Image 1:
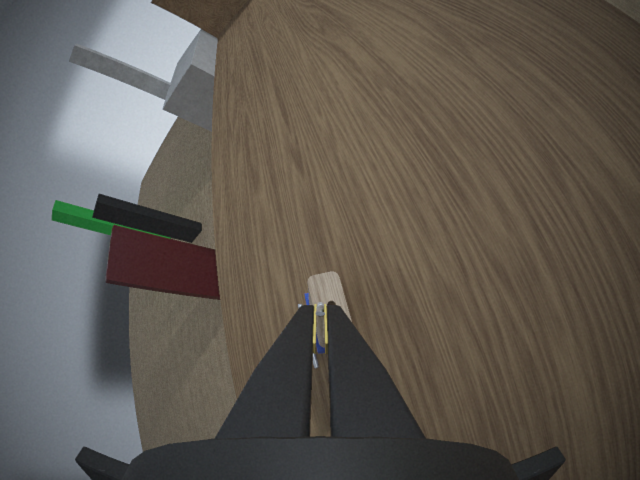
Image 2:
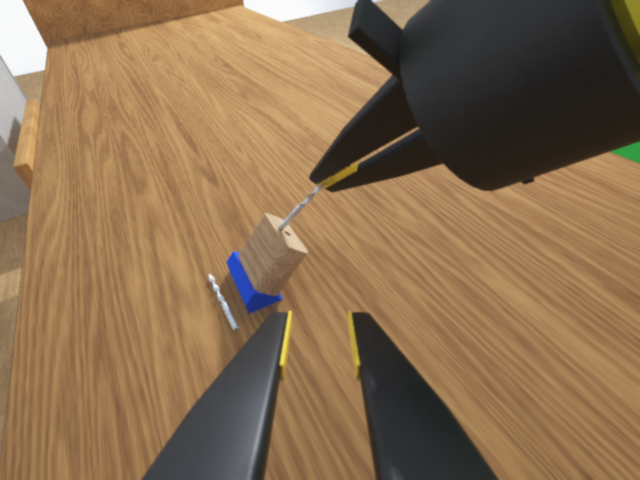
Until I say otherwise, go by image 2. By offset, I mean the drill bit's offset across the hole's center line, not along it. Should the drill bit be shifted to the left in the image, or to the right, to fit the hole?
It should be shifted to the right.

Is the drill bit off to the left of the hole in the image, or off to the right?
It's off to the left.

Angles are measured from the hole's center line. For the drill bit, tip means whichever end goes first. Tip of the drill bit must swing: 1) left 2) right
2

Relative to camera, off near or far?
Near

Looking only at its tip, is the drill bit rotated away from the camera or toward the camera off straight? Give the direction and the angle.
Away from the camera, 19°

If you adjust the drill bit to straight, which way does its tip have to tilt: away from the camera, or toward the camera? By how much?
Toward the camera, 19 degrees

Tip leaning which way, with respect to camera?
Away from the camera.
